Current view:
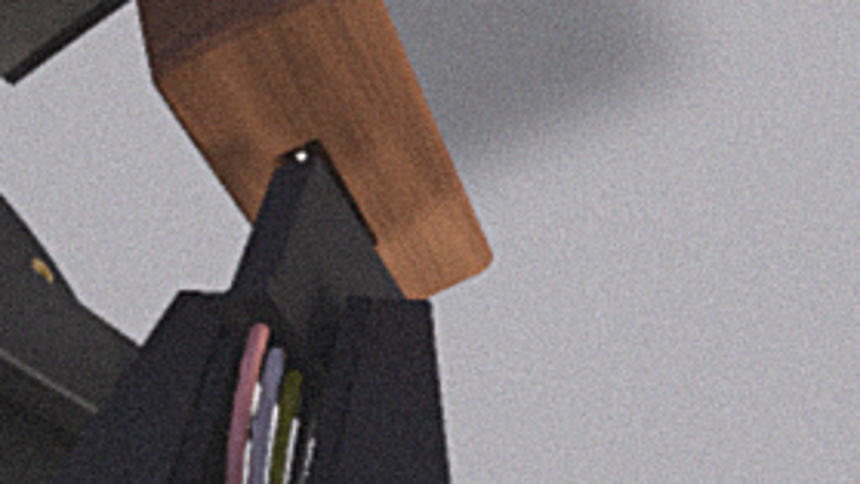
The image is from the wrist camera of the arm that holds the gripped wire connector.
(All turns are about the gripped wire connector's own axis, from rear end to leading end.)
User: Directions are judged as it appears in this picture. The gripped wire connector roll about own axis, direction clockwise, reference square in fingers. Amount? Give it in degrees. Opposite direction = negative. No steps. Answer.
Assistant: -23
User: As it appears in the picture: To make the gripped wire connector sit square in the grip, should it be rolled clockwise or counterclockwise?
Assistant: clockwise
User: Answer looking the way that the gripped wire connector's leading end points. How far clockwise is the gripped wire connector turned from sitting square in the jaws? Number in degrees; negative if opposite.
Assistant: -23
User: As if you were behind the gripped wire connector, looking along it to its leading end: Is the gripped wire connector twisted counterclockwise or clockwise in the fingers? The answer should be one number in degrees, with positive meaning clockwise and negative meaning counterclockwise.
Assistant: -23
